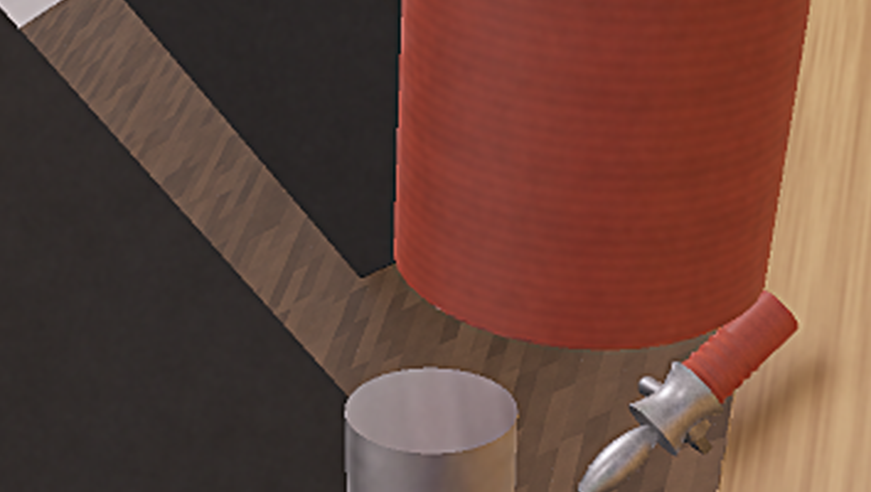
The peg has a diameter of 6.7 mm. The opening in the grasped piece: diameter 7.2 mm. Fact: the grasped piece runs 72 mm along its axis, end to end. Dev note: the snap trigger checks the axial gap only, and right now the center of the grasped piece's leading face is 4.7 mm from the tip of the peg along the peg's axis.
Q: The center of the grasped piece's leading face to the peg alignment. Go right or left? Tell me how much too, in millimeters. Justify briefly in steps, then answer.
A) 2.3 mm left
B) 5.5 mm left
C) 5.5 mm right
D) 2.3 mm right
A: Leading end at (578, 263), peg at (431, 409)
Gap along the axis ≈ 4.7 mm
Pushed straight on, it lands at (572, 370)
Its miss has a component of 140.3 px right
Scale that way ≈ 25.4 px/mm
Offset = 140.3 / 25.4 = 5.5 mm
So: B
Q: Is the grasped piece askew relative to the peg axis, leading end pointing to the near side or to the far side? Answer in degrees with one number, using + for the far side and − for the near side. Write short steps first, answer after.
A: Leading end at (578, 263)
10 mm back along its center line: (603, 8)
If it were straight, that would be at (592, 6)
The difference has a component of 1.7 px to the near side
At about 8.98 px/mm, that's 1.7 / 8.98 = 0.2 mm
Its rear end leans asin(0.2 / 10) = 1° that way, so its leading end points to the far side
So: 1
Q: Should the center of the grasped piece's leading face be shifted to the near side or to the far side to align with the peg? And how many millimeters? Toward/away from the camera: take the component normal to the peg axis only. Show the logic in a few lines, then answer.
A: Leading end at (578, 263), peg at (431, 409)
Gap along the axis ≈ 4.7 mm
Pushed straight on, it lands at (572, 370)
Its miss has a component of 42.4 px to the far side
Scale that way ≈ 12.32 px/mm
Offset = 42.4 / 12.32 = 3.4 mm
So: 3.4 mm to the near side
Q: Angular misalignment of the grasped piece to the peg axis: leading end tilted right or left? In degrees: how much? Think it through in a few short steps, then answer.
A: Leading end at (578, 263)
10 mm back along its center line: (603, 8)
If it were straight, that would be at (592, 6)
The difference has a component of 10.4 px right
At about 28.14 px/mm, that's 10.4 / 28.14 = 0.4 mm
Its rear end leans asin(0.4 / 10) = 2° that way, so its leading end points left
So: 2 degrees left
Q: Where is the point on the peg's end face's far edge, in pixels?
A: (435, 368)
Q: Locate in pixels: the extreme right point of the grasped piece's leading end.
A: (764, 274)
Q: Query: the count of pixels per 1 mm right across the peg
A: 25.8
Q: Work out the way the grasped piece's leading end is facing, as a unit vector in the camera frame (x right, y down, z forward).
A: [-0.04, 0.81, 0.59]
